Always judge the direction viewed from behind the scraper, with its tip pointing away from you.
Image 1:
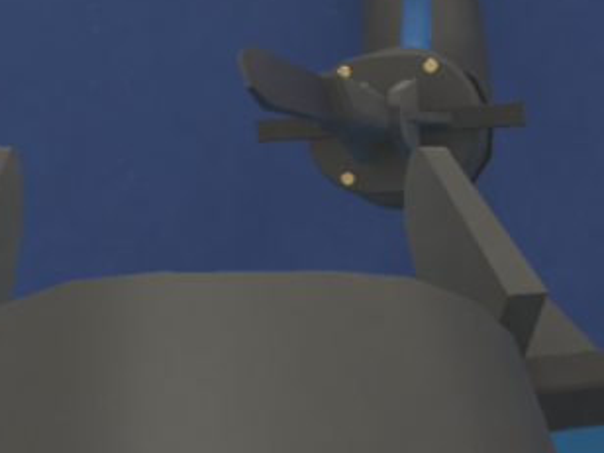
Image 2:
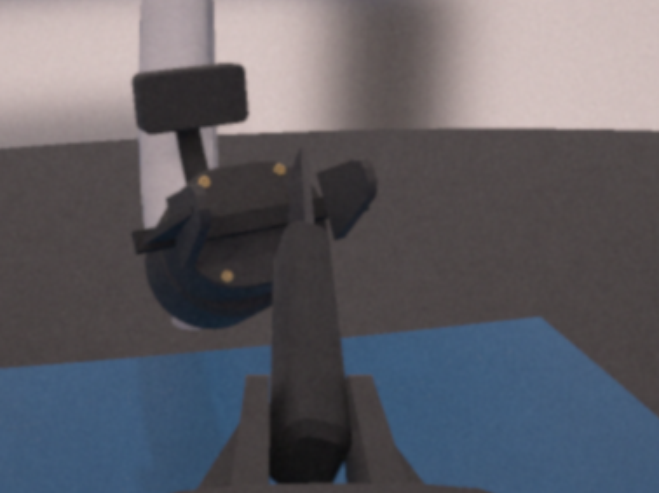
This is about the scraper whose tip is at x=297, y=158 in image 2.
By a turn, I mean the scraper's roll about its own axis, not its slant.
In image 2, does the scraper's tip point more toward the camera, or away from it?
away

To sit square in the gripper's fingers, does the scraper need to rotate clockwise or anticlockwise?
anticlockwise

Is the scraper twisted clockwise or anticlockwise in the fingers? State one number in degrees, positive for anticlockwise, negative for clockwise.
-18
